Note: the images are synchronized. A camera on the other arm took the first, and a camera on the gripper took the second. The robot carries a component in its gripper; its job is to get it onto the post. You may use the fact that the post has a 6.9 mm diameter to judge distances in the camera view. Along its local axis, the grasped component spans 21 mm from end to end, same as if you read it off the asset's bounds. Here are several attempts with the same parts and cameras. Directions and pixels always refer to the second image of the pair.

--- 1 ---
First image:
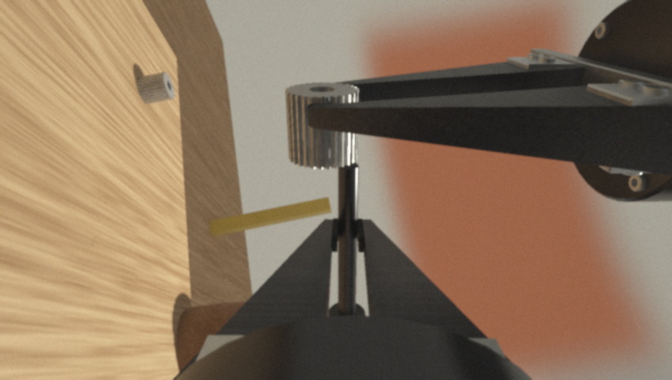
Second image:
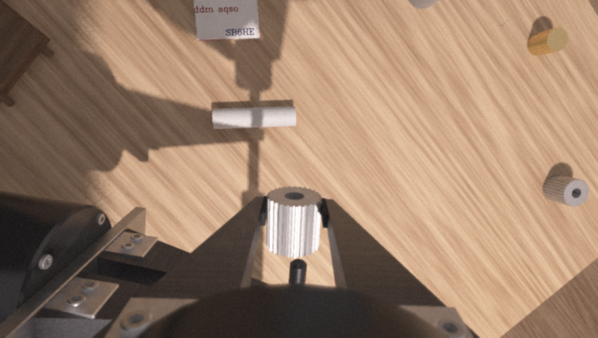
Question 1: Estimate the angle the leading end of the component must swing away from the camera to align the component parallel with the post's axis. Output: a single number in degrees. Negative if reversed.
0

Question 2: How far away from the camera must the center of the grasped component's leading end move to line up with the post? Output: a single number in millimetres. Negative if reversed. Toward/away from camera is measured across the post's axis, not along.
-8.1
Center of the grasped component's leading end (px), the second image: (292, 243)
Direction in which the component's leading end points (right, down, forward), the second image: [-0.04, 0.95, 0.31]
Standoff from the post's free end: 3.2 mm

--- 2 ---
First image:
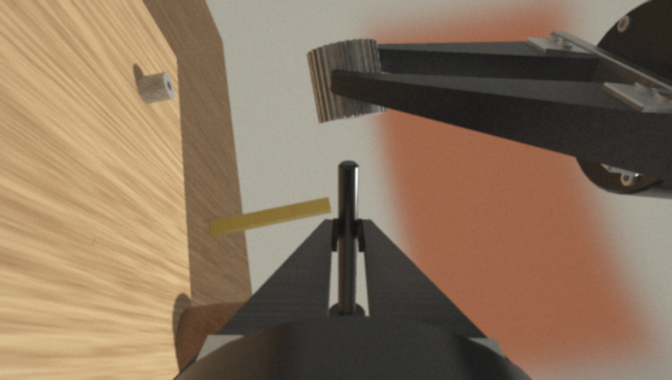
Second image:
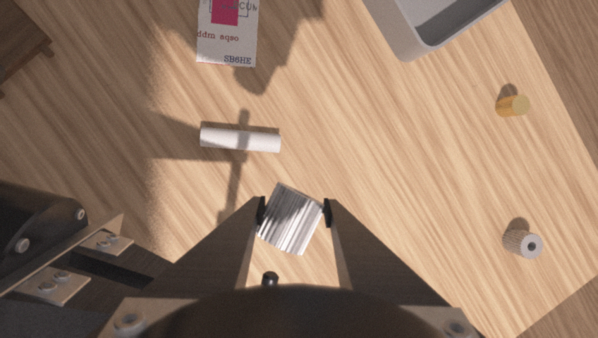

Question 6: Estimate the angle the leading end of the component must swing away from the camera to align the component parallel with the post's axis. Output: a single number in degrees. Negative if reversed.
11

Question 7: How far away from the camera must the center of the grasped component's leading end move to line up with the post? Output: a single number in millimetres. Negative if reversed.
1.3
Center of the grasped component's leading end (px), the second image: (278, 241)
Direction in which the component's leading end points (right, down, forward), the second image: [-0.45, 0.90, 0.01]
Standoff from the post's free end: 14.9 mm

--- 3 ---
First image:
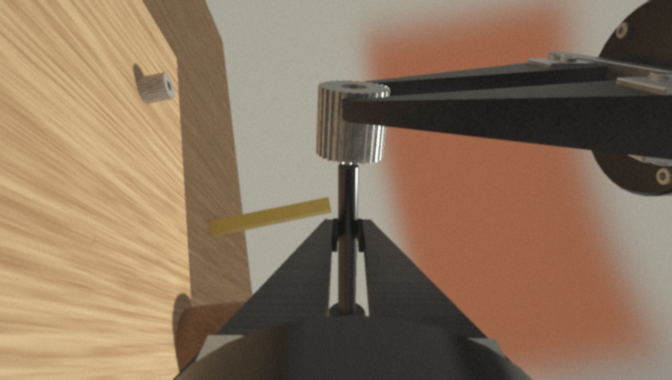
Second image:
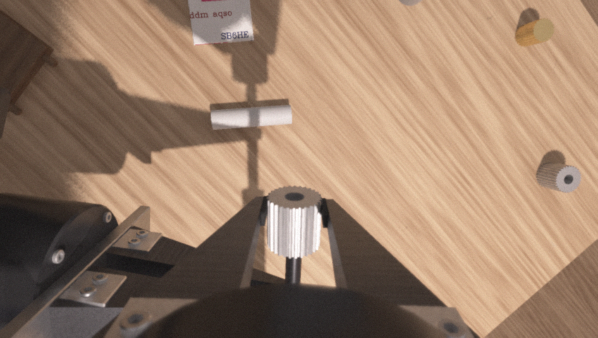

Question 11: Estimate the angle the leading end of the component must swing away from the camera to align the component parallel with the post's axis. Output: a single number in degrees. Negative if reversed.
-3

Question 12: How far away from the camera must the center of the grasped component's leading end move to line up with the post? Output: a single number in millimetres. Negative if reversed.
0.3
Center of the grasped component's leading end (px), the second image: (293, 242)
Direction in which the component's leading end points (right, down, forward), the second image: [-0.02, 0.93, 0.36]
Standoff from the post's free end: 3.5 mm

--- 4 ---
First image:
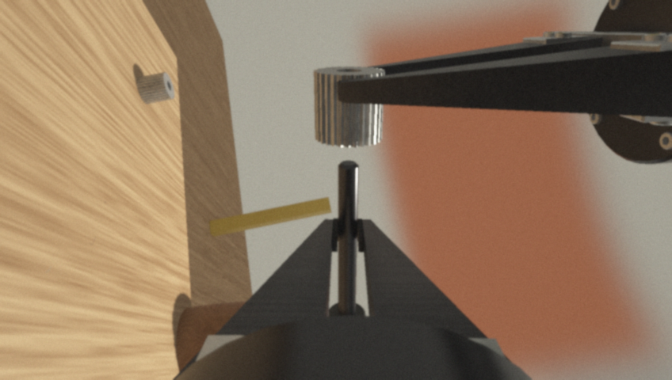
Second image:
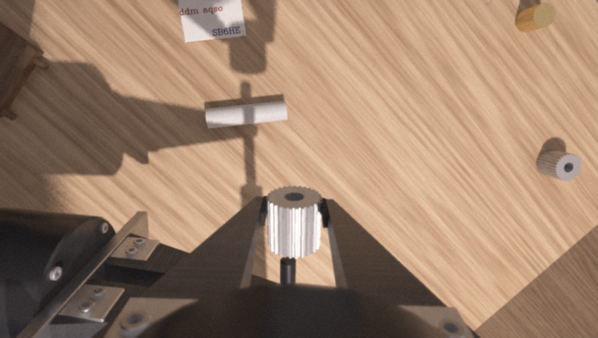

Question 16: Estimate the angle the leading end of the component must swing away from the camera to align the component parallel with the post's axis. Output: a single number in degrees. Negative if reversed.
0

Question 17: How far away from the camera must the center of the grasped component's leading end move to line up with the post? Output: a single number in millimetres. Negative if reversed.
0.1
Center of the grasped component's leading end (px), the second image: (293, 242)
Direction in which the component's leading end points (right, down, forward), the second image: [-0.01, 0.93, 0.37]
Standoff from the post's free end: 7.7 mm

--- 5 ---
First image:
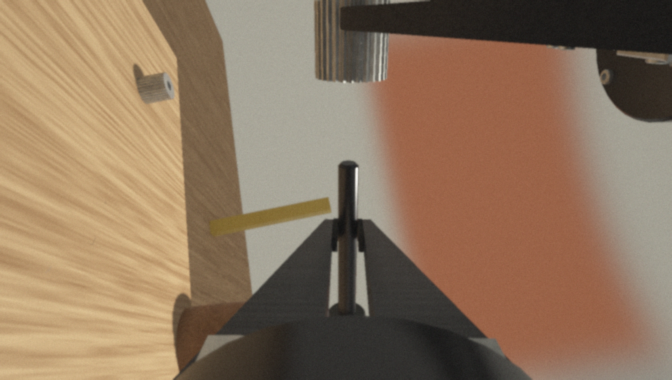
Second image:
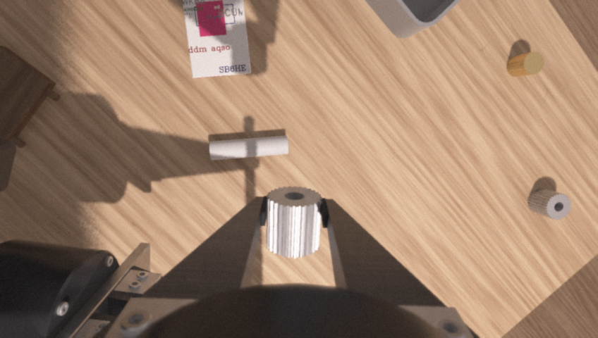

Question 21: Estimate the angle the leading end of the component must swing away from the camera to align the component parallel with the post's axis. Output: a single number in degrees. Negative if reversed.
0

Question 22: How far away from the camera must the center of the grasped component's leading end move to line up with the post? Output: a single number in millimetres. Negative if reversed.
0.6
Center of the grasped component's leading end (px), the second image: (292, 243)
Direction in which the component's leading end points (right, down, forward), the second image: [-0.04, 0.95, 0.31]
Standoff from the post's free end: 27.0 mm

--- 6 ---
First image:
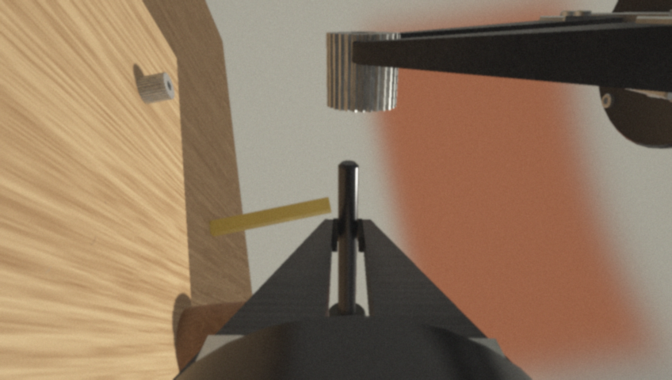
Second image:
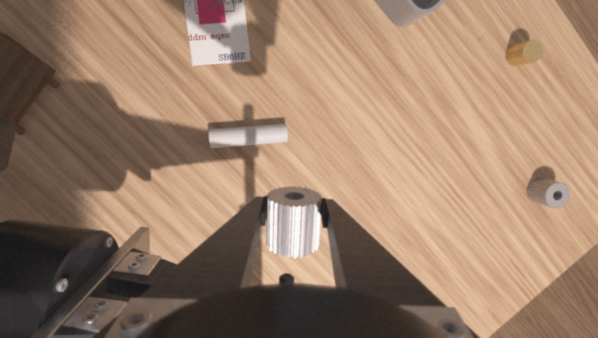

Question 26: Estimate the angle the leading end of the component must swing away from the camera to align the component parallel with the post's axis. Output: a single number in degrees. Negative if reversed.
0

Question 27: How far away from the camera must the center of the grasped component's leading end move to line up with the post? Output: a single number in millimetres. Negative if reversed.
4.0
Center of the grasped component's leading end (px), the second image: (292, 243)
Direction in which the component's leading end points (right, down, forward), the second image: [-0.04, 0.95, 0.31]
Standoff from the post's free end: 18.5 mm
